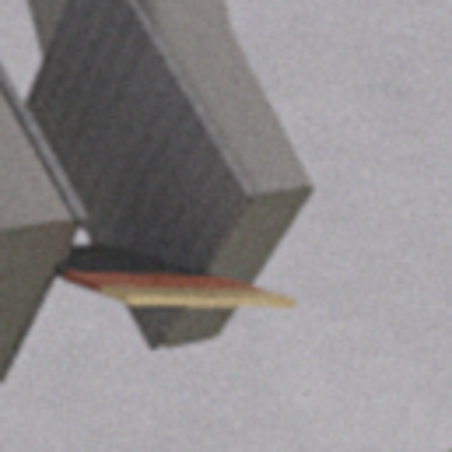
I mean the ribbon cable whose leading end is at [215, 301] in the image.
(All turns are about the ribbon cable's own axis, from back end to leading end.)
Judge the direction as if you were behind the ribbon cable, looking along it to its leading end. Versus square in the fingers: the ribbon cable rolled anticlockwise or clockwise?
Anticlockwise
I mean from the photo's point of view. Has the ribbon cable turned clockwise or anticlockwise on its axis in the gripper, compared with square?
Clockwise
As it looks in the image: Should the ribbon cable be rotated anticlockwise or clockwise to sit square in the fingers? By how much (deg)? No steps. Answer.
Anticlockwise, 10°
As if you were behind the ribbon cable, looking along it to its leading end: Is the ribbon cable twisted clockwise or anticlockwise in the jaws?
Anticlockwise
